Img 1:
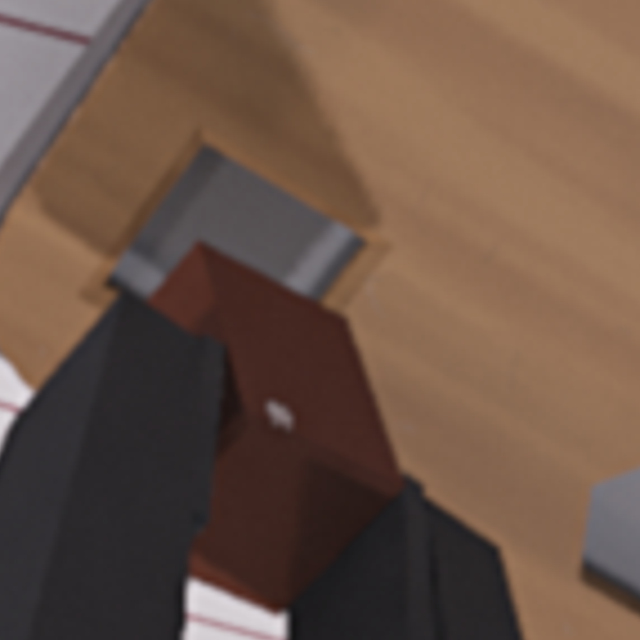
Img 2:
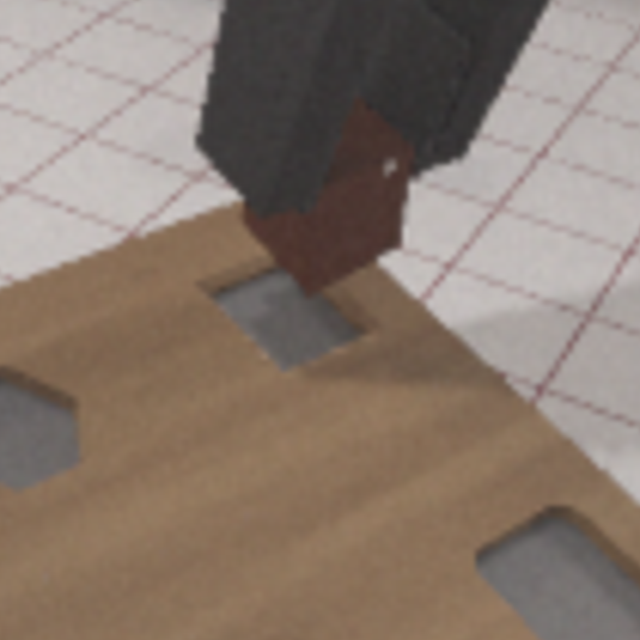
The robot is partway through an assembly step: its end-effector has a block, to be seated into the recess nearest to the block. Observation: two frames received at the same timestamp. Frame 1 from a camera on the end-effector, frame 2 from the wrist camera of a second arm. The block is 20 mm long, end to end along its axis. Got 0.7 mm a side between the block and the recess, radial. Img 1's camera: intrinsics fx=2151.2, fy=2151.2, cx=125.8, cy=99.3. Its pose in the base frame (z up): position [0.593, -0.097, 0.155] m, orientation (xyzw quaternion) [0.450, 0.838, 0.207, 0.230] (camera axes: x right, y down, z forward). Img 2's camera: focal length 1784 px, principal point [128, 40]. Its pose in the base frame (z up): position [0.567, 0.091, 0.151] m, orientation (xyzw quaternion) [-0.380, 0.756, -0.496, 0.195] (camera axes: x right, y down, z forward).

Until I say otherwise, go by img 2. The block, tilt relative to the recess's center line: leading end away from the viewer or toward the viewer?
Away
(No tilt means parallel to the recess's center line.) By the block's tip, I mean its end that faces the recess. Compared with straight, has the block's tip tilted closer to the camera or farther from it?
Farther from the camera.
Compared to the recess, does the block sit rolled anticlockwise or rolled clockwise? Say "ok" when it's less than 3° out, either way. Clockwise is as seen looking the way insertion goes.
Clockwise
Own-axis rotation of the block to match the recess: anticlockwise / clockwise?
Anticlockwise
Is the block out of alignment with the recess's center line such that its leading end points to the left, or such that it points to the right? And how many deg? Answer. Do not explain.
Right, 9°
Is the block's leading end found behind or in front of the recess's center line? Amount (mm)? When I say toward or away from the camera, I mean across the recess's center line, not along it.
Behind, 0.8 mm
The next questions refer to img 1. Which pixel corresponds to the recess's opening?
[233, 271]
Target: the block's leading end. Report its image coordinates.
[214, 337]
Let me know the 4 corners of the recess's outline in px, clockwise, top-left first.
[203, 148], [370, 249], [261, 387], [100, 292]
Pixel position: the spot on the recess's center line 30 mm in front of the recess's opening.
[210, 483]
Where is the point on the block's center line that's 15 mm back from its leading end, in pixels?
[250, 473]
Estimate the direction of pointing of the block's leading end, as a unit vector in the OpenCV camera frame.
[-0.13, -0.54, 0.83]
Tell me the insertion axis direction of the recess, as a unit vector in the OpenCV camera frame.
[0.10, -0.41, 0.91]
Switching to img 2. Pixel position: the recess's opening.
[290, 306]
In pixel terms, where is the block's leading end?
[320, 238]
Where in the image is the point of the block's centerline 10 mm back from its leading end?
[324, 187]
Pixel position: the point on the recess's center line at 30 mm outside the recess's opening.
[354, 129]
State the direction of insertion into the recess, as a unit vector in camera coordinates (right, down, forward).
[-0.21, 0.80, 0.56]
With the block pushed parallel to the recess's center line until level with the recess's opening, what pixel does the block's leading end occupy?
[296, 304]
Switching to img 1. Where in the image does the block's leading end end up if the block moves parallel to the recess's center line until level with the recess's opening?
[222, 264]
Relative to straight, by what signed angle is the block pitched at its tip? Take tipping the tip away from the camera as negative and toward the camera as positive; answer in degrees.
+8°
